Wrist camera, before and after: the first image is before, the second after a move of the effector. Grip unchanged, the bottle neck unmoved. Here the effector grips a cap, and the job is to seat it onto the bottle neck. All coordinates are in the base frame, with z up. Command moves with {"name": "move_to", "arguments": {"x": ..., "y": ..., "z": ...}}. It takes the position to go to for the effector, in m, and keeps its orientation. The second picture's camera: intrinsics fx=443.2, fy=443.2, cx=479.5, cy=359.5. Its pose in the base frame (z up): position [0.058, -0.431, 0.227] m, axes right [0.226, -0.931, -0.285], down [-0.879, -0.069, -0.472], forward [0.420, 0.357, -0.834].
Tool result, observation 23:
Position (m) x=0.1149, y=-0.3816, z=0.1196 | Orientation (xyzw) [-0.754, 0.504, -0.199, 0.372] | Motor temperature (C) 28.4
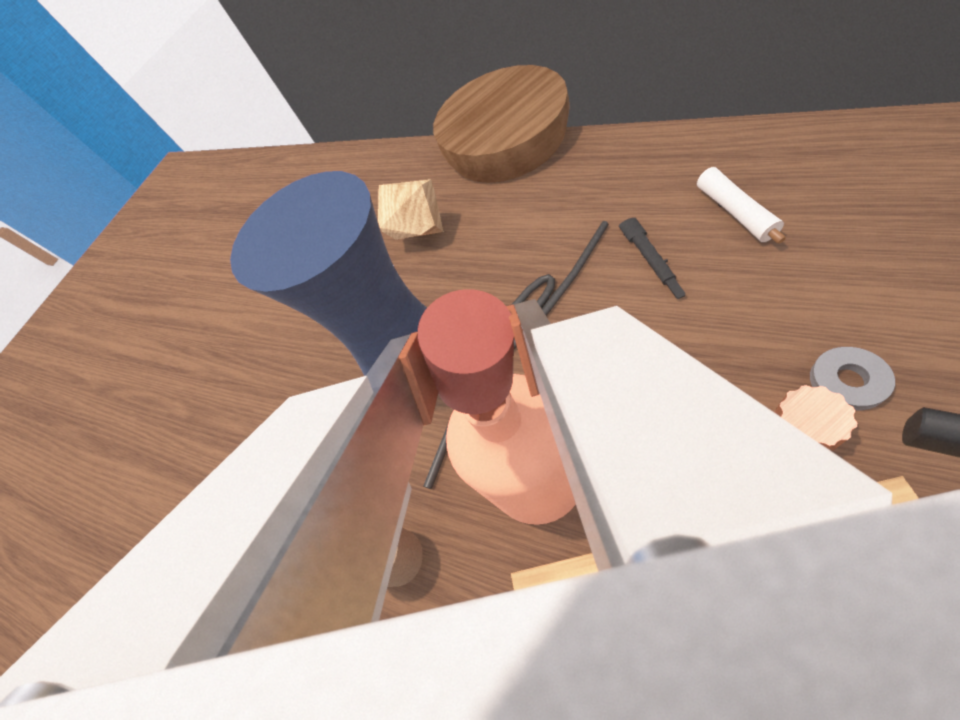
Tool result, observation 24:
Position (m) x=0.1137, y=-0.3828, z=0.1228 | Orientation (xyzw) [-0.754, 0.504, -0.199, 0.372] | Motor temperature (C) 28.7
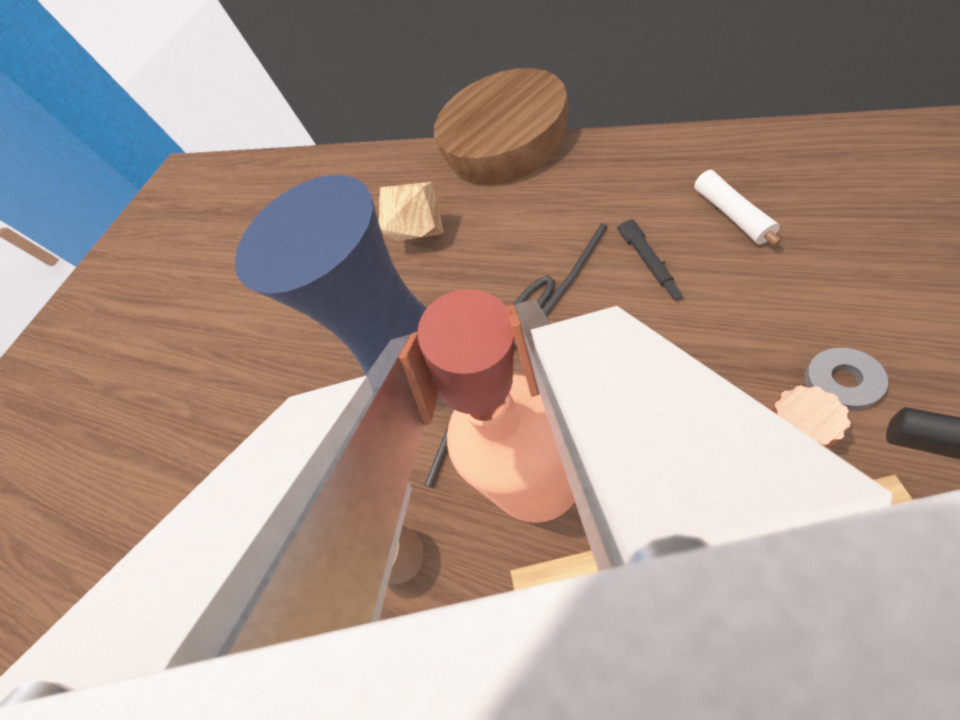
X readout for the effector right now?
0.1137

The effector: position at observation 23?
x=0.1149, y=-0.3816, z=0.1196

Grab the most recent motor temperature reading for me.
28.7 C
